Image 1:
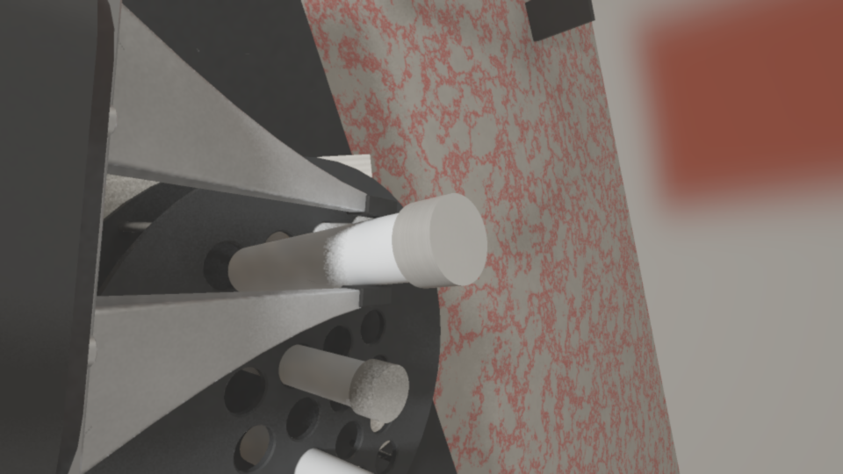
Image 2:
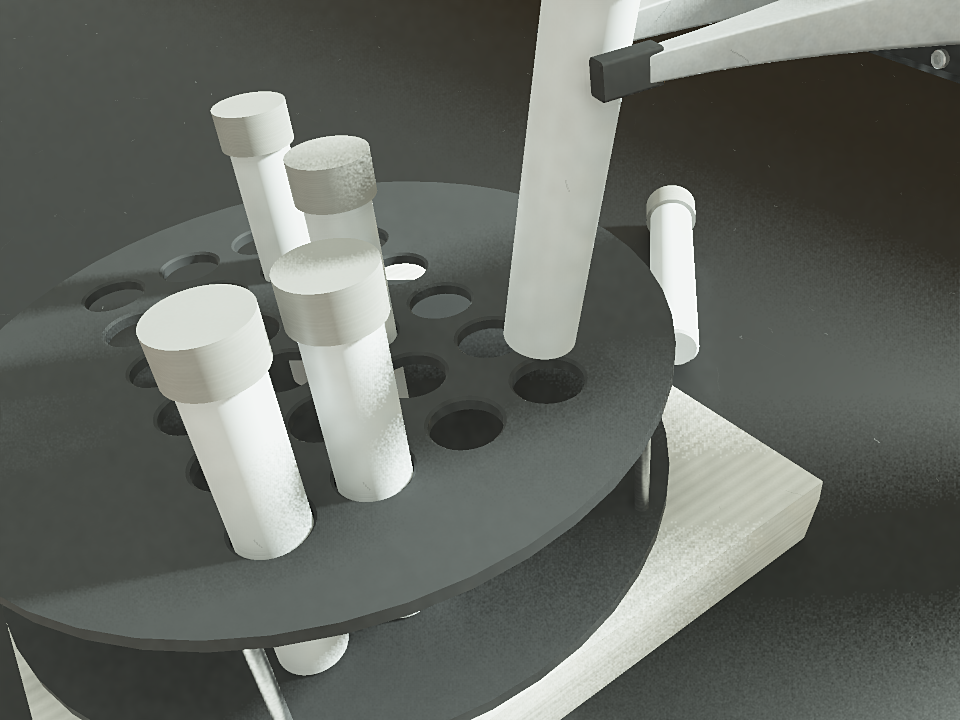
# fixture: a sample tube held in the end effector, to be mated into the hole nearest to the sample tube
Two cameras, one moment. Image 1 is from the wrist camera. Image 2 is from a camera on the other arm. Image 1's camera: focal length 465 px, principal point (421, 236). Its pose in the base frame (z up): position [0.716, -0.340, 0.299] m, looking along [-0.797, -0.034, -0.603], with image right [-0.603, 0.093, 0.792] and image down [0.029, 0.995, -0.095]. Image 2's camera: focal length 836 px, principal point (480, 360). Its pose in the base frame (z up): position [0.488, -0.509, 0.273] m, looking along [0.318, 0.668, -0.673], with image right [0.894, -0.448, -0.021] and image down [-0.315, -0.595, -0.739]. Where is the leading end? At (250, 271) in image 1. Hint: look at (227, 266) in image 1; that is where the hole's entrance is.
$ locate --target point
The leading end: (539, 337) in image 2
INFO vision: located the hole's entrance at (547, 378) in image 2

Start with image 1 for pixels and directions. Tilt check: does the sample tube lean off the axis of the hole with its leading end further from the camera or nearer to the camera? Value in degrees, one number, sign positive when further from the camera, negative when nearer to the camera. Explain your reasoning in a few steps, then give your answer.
Leading end at (250, 271)
50 mm back along its center line: (312, 261)
If it were straight, that would be at (323, 280)
The difference has a component of 12.4 px nearer to the camera
At about 1.89 px/mm, that's 12.4 / 1.89 = 6.6 mm
Its back end leans asin(6.6 / 50) = 8° that way, so its leading end points further from the camera
So: 8
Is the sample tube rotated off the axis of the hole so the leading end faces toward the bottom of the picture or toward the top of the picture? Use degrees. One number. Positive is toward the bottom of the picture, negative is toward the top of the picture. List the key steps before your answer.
Leading end at (250, 271)
50 mm back along its center line: (312, 261)
If it were straight, that would be at (323, 280)
The difference has a component of 16.8 px toward the top of the picture
At about 2.5 px/mm, that's 16.8 / 2.5 = 6.7 mm
Its back end leans asin(6.7 / 50) = 8° that way, so its leading end points toward the bottom of the picture
So: 8
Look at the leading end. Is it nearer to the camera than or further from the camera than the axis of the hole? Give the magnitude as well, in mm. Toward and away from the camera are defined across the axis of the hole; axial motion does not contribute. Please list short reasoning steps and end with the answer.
Image 1: leading end at (250, 271), hole at (227, 266)
Image 2: leading end at (539, 337), hole at (547, 378)
Let g be the gap along the axis, d the offset away from image 1's camera, and s the offset downward in image 1
s ≈ 0.6 mm
In image 1 it looks 10.2 mm out along the axis: 0.53 g + 0.85 d = 10.2
In image 2 it looks 12.9 mm out along the axis: 0.79 g - 0.18 d + 0.59 s = 12.9
Solving: g = 16.3 mm, d = 1.8 mm
So: Further, 1.8 mm
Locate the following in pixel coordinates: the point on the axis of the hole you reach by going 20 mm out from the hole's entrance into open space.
(252, 269)
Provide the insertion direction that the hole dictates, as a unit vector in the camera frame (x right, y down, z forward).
[-0.81, -0.03, 0.59]
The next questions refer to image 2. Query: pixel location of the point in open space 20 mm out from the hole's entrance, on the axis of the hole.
(544, 327)
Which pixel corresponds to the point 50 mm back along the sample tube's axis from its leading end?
(560, 198)
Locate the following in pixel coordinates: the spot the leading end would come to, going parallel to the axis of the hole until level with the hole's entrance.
(541, 378)
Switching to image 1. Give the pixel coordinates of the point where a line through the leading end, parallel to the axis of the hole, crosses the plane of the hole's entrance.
(230, 268)
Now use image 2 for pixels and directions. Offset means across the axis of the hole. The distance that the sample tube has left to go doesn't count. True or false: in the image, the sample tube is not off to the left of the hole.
False
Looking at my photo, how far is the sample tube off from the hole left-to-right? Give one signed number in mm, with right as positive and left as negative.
-2.0 mm
